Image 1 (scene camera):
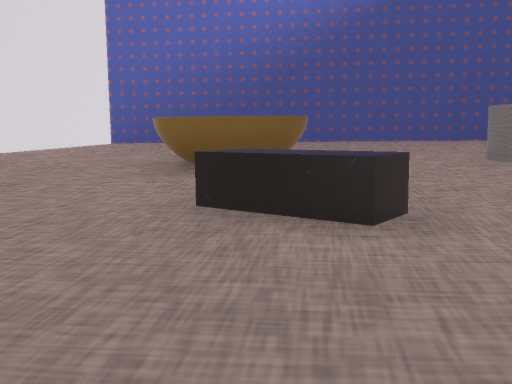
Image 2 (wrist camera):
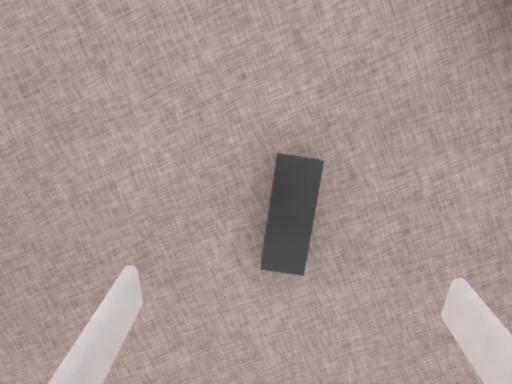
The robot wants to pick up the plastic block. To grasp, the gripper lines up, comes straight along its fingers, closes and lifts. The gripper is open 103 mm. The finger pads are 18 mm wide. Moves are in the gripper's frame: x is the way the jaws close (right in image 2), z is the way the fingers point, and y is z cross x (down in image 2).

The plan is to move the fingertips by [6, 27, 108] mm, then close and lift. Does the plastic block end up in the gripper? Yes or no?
Yes
